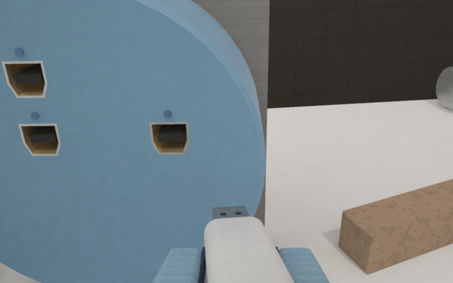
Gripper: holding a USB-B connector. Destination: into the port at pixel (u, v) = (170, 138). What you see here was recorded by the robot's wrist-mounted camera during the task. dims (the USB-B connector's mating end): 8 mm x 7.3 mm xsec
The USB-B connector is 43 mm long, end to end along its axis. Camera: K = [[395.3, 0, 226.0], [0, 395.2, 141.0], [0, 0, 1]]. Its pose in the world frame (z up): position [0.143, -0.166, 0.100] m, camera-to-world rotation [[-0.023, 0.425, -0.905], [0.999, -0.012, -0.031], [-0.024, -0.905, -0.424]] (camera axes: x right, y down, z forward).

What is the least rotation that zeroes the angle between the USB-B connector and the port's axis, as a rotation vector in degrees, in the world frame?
[0, 17, -7]

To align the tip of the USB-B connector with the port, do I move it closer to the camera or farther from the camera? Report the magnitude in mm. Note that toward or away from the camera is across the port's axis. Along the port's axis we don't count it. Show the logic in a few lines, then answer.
Leading end at [228, 220], port at [170, 138]
Gap along the axis ≈ 11.2 mm
Pushed straight in, it lands at [229, 195]
Its miss has a component of 46.6 px farther from the camera
Scale that way ≈ 3.33 px/mm
Offset = 46.6 / 3.33 = 14.0 mm
So: closer, 14.0 mm

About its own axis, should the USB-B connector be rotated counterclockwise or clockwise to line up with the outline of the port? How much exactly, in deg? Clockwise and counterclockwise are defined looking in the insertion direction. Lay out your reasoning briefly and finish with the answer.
Across its leading end, its midline runs from [212, 221] to [245, 219]
Matched to the port, that would run from [212, 221] to [245, 219]
So it's rolled about 0°
So: 0°

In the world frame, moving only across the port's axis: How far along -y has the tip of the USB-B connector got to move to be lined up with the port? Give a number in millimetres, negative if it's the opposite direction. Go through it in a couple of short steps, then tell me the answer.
Move right ≈ -17.8 mm, along [0.00, 0.98, -0.20]
Move farther from the camera ≈ -14.0 mm, along [0.00, -0.20, -0.98]
y: -17.8 × 0.98 + -14.0 × -0.2 = -14.6 mm
So: +14.6

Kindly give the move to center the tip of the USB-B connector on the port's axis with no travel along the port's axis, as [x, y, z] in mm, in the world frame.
[0.0, -14.7, 17.2]

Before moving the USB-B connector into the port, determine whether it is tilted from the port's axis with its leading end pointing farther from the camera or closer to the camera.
farther

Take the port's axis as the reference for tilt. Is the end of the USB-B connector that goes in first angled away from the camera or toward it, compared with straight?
away

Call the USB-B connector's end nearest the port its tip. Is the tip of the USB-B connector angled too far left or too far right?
Too far left

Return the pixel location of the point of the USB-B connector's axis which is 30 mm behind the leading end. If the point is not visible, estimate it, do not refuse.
[246, 279]

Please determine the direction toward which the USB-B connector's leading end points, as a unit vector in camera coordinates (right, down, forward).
[-0.09, -0.14, 0.99]

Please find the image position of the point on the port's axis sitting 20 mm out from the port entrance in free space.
[155, 178]

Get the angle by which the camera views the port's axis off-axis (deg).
26°

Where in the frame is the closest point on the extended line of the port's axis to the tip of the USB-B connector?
[162, 159]

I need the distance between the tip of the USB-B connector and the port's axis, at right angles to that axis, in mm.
22.7 mm
